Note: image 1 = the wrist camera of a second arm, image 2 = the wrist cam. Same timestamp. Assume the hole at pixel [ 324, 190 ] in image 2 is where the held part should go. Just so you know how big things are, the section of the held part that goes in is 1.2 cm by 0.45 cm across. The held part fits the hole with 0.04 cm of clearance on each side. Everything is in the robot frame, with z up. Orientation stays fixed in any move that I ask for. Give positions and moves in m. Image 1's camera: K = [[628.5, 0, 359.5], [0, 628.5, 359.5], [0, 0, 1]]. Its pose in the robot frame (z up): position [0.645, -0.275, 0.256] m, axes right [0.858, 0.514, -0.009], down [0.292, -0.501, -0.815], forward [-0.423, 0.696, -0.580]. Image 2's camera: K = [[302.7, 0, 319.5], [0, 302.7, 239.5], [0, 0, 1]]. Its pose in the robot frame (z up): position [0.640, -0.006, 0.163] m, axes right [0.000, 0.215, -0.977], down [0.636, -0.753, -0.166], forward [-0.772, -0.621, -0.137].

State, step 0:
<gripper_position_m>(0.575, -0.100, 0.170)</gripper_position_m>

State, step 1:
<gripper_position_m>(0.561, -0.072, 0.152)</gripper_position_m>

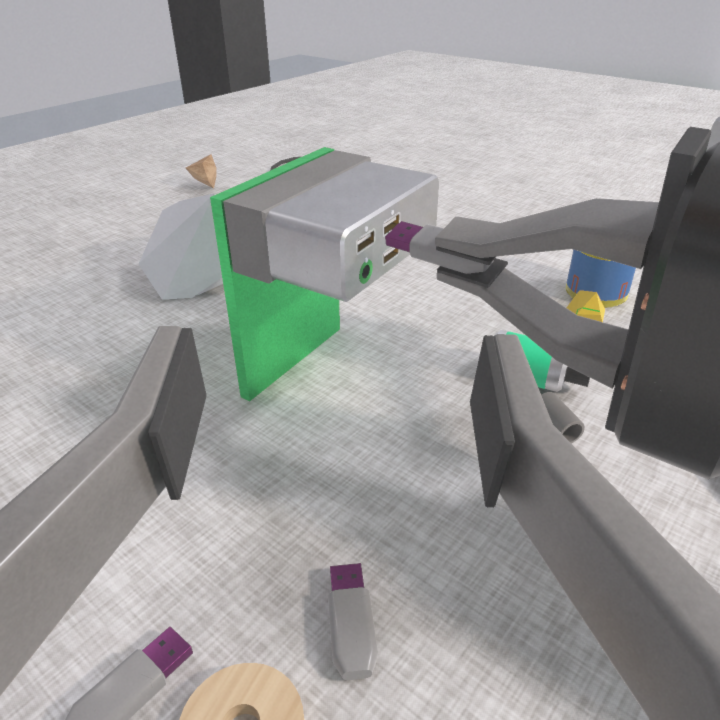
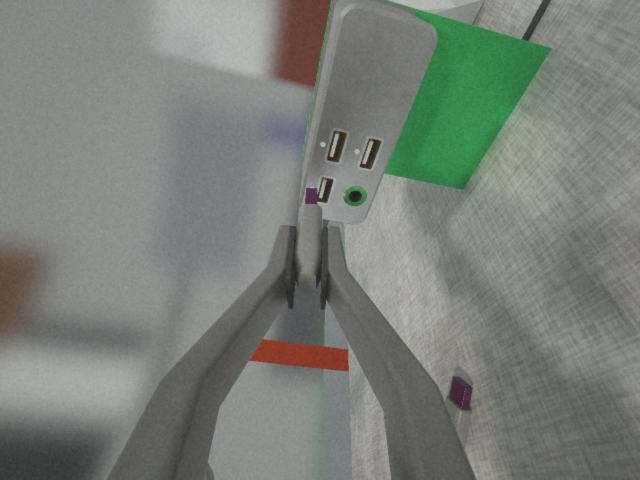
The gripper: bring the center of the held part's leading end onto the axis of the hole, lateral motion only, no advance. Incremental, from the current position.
(0.000, -0.002, -0.006)

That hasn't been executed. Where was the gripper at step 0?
(0.575, -0.100, 0.170)
